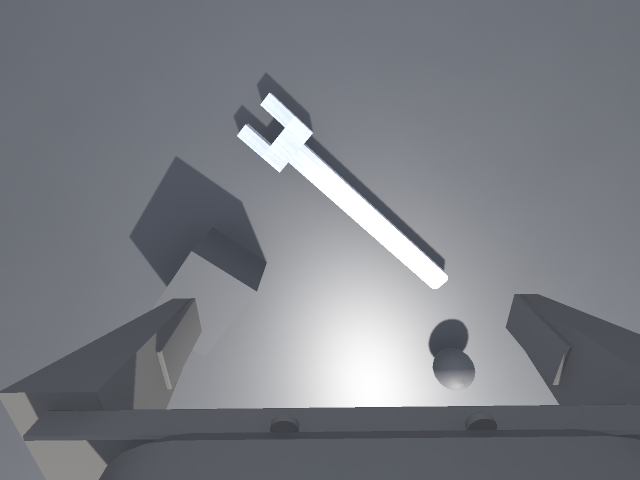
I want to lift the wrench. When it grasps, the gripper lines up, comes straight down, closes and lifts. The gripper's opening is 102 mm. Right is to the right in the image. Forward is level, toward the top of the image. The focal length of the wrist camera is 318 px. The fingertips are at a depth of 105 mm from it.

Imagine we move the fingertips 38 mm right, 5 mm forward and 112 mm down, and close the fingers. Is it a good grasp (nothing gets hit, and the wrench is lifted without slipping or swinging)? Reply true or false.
true
